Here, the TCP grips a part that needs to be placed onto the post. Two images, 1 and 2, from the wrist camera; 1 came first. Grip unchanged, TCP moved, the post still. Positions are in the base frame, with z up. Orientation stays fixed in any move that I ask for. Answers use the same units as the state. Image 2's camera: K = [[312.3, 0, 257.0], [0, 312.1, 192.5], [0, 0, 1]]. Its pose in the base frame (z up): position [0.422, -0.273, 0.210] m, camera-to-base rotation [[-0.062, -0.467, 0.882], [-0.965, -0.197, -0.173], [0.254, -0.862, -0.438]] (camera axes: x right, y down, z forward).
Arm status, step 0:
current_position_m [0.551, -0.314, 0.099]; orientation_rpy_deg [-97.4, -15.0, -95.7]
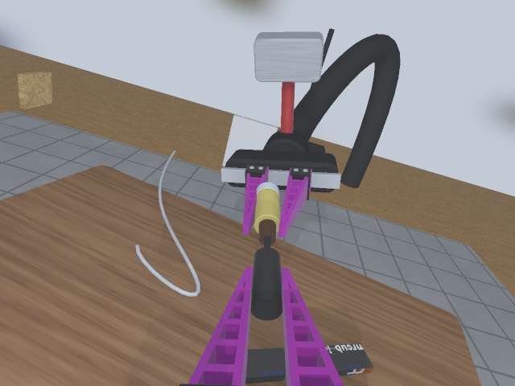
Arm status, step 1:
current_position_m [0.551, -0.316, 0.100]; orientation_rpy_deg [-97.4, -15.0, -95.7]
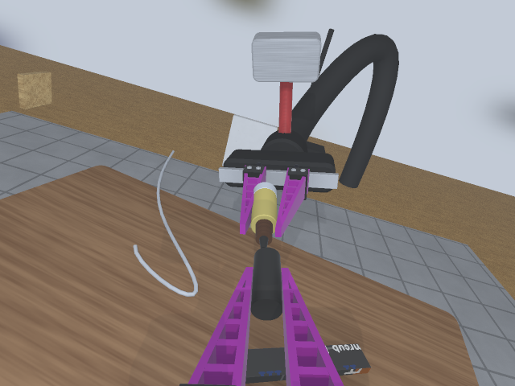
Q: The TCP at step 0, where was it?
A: [0.551, -0.314, 0.099]

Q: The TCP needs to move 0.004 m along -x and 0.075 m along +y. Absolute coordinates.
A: [0.547, -0.241, 0.100]

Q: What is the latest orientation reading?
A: [-97.4, -15.0, -95.7]
